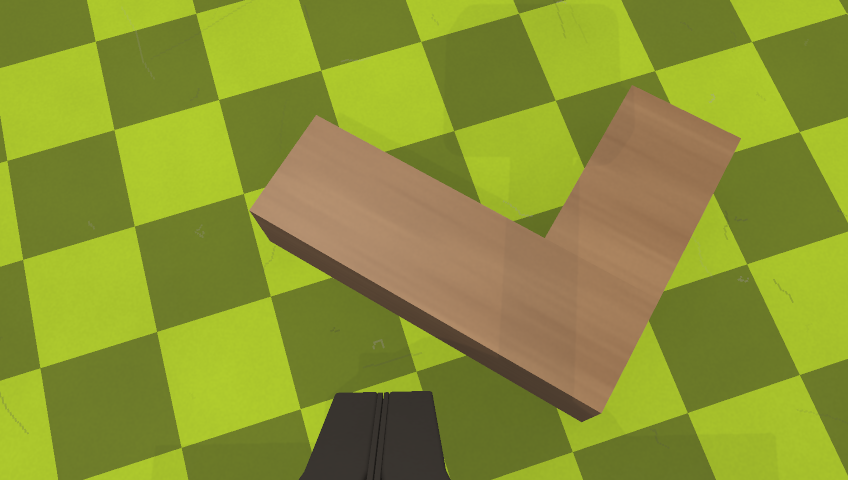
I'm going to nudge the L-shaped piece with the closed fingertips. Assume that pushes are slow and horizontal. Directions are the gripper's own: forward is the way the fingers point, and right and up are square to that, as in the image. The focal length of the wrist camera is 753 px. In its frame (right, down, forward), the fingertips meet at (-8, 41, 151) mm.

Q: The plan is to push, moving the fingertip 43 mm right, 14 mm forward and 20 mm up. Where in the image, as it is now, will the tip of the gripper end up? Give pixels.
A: (592, 320)

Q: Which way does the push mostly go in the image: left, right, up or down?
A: right

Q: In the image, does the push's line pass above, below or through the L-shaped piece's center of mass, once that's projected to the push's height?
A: Below it

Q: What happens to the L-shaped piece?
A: It slides, and turns counterclockwise by about 30° (seen from above).

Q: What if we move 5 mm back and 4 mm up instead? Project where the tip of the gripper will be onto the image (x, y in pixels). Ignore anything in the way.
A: (383, 441)

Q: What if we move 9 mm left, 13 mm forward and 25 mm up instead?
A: (343, 304)
